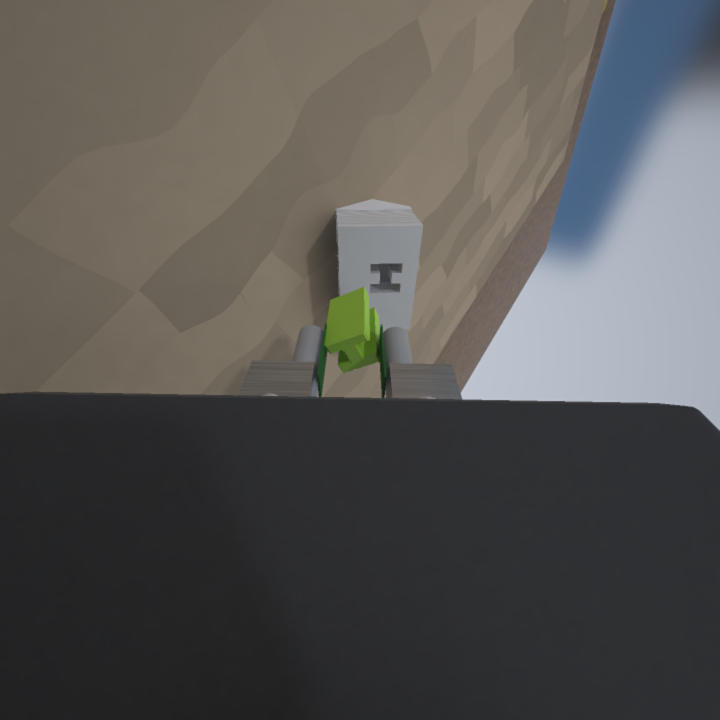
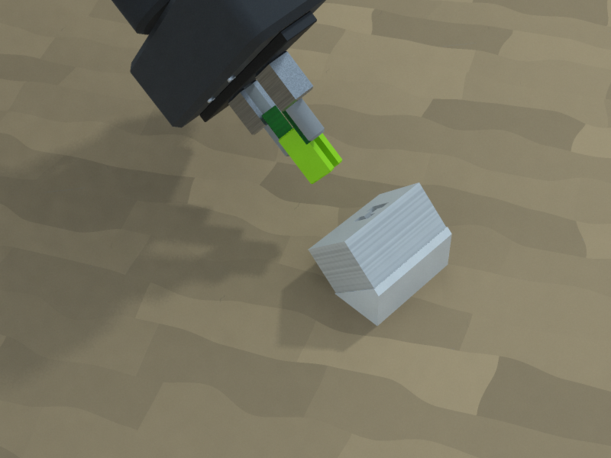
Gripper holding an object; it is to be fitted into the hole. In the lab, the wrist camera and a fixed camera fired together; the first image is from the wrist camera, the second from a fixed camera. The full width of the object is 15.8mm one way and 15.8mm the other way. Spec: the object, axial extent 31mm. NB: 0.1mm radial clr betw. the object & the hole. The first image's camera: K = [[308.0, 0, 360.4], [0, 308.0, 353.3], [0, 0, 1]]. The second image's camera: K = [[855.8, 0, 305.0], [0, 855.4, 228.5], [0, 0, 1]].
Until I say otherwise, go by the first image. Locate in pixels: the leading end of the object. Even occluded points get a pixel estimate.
(354, 307)

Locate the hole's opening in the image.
(385, 278)

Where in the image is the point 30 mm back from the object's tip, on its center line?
(353, 352)

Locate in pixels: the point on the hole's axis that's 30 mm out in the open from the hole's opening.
(395, 308)

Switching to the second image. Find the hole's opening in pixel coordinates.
(370, 212)

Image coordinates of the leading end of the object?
(327, 172)

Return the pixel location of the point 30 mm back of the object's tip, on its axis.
(294, 129)

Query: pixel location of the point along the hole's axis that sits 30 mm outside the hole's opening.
(341, 165)

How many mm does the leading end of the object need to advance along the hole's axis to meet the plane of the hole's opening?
28.8 mm

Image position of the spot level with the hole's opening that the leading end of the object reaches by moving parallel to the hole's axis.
(354, 216)

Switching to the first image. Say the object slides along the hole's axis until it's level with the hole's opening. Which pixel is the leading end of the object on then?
(351, 278)

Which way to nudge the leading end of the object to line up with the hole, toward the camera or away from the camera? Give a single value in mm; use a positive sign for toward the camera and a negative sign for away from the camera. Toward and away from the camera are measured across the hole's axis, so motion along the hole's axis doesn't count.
-4.6

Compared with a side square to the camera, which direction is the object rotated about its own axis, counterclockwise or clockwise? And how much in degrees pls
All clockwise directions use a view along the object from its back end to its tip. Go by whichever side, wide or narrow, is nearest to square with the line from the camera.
counterclockwise, 27°

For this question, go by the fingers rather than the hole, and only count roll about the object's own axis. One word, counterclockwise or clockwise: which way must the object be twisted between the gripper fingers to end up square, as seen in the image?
clockwise

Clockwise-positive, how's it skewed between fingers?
-26°

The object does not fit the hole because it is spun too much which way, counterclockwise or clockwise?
counterclockwise

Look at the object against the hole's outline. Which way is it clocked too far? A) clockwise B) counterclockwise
B

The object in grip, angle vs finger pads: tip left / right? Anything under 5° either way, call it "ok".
ok

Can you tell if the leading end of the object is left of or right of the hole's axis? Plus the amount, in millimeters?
left, 17.1 mm

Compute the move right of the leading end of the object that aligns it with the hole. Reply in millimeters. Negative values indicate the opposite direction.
17.1
